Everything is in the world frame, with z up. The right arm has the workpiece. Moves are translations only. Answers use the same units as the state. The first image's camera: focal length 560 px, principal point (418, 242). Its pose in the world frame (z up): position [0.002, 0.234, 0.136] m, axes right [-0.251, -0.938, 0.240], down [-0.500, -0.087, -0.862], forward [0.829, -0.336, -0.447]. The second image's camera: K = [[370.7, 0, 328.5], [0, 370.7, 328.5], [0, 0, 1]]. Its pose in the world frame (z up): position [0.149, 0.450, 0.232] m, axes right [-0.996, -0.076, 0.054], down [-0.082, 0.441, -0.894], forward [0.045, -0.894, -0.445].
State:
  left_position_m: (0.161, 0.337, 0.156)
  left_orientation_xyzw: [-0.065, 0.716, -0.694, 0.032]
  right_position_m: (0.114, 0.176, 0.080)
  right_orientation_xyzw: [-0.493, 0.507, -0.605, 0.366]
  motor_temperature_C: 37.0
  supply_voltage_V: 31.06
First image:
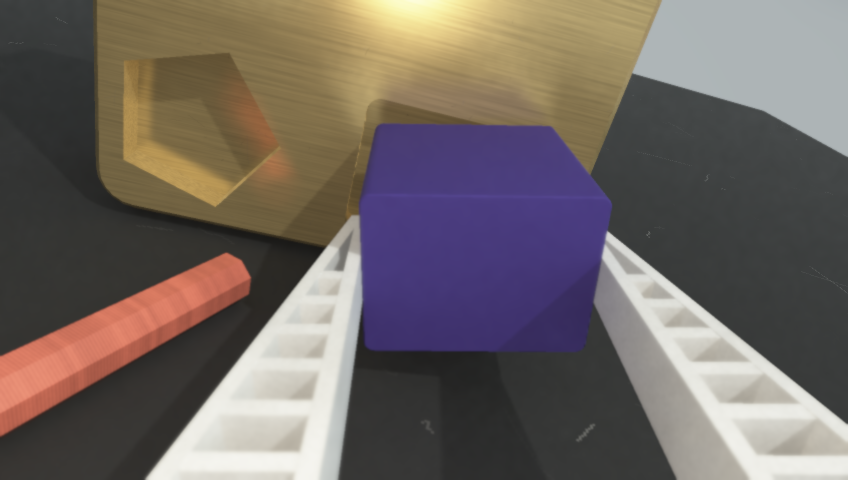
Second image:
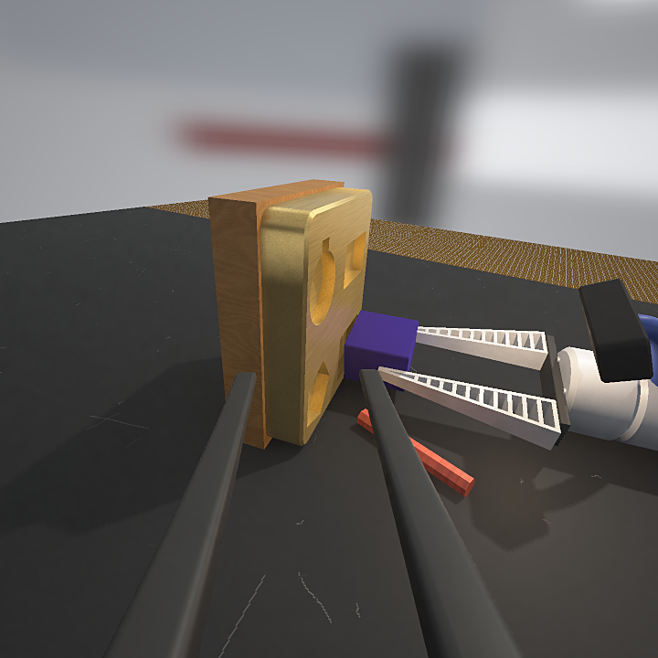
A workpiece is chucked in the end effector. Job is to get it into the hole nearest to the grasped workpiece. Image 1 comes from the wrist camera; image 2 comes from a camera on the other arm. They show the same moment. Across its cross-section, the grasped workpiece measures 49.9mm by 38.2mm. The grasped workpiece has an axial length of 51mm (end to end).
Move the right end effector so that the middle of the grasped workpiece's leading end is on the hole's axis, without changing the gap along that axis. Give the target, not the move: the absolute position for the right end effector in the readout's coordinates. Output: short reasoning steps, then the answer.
Now at (0.114, 0.176, 0.080)
Move by (0.001, 0.005, -0.001)
x: 0.114 + 0.001 = 0.115
y: 0.176 + 0.005 = 0.181
z: 0.080 - 0.001 = 0.079
Answer: (0.115, 0.181, 0.079)
